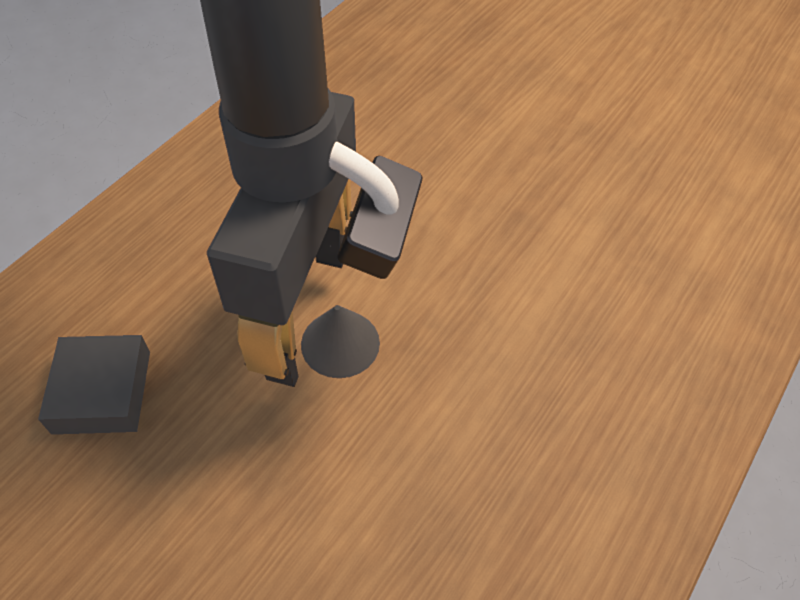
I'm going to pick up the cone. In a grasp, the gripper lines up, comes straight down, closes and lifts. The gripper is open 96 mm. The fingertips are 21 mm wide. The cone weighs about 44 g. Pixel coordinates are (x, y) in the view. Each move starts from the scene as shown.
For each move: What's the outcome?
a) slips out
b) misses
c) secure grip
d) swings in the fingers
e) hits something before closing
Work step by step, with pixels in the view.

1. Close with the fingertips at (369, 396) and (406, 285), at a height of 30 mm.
Way in: clear.
Between the pads: nothing. They close 15 mm to the side of it.
Answer: b

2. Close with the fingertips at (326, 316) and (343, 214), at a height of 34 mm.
Way in: a finger hits the cone at (335, 305).
Answer: e
